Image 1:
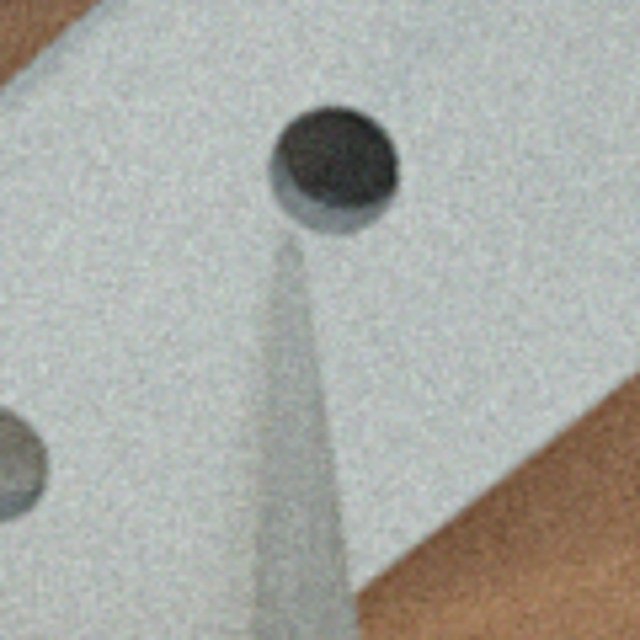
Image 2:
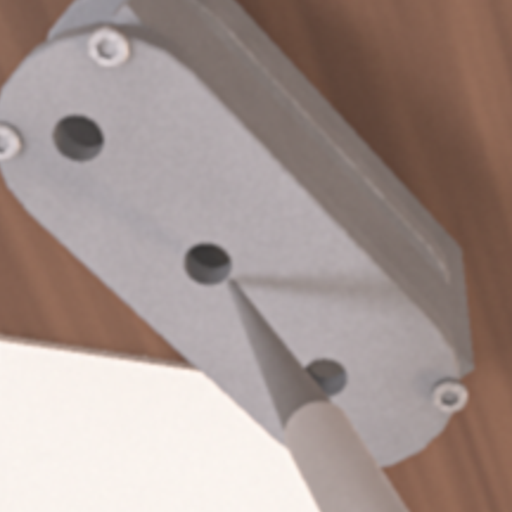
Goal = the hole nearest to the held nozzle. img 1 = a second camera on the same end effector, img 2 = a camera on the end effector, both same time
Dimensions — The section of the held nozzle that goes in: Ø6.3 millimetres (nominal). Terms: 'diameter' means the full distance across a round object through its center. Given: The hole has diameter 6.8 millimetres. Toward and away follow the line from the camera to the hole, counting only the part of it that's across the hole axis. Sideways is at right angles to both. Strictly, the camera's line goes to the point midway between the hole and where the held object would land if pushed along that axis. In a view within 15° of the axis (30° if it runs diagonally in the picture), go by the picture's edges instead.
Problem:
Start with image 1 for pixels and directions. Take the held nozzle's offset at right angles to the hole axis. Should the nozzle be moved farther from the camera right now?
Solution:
No

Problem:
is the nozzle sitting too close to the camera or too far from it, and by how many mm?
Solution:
too far from the camera, 4 mm

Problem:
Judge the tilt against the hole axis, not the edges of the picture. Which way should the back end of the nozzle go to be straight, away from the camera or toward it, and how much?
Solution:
Toward the camera, 14 degrees.

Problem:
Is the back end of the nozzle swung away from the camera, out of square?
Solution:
Yes

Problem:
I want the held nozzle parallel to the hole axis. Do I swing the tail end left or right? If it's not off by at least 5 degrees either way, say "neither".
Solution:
left

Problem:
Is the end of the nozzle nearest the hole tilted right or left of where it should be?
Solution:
left

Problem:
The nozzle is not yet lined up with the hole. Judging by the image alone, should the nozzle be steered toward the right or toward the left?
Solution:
Toward the right

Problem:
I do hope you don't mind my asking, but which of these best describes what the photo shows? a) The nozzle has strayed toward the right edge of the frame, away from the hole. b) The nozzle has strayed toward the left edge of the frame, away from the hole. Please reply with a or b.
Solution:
b
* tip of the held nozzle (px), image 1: (288, 239)
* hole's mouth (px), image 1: (334, 171)
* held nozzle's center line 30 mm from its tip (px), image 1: (304, 615)
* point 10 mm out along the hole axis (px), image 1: (312, 220)
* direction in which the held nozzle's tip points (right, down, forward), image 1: [-0.03, -0.64, 0.77]
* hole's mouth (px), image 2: (207, 264)
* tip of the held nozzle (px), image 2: (230, 282)
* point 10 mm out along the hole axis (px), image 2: (197, 299)
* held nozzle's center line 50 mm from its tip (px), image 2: (324, 446)
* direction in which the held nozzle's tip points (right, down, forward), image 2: [-0.34, -0.30, 0.89]
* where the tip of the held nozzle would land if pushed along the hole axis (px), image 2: (231, 278)
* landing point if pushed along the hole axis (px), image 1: (291, 233)

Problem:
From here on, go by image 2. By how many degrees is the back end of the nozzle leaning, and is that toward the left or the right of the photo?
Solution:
15°, toward the right.
